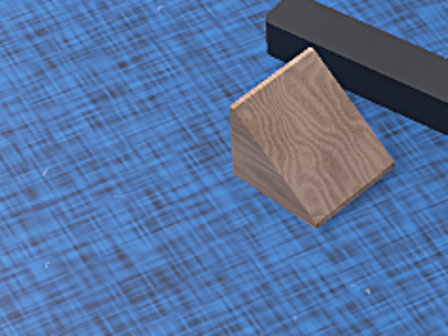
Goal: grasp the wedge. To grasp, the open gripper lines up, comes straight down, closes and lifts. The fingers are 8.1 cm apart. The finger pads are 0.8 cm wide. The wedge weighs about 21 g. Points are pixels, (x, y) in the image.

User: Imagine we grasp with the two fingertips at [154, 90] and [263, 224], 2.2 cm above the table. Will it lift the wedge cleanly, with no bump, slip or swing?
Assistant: No
